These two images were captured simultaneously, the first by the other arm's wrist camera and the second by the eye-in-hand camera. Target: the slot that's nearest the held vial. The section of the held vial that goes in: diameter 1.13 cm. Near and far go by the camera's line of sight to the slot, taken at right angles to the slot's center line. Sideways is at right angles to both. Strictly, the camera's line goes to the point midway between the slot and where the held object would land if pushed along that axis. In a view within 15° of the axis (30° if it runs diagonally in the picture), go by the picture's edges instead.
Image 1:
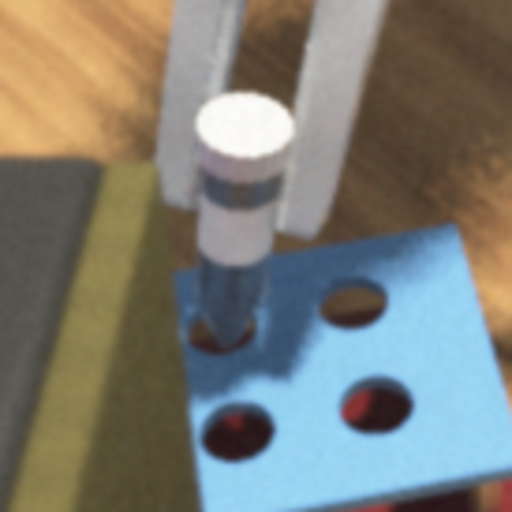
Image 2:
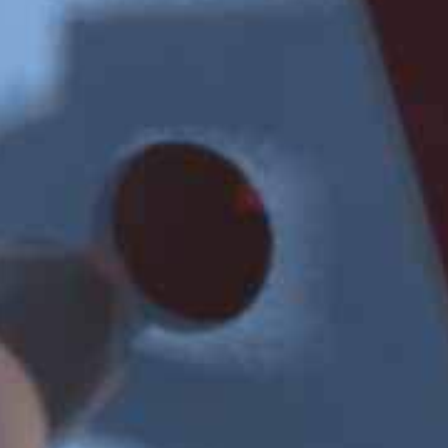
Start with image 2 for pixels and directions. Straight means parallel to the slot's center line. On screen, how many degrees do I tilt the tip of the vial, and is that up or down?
9°, down
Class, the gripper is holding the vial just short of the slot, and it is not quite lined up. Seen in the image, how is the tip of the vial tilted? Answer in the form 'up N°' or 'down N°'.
up 9°
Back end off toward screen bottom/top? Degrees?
Toward screen bottom, 9°
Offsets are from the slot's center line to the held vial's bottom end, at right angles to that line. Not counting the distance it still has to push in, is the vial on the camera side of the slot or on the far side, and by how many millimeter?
On the far side, 5 mm.
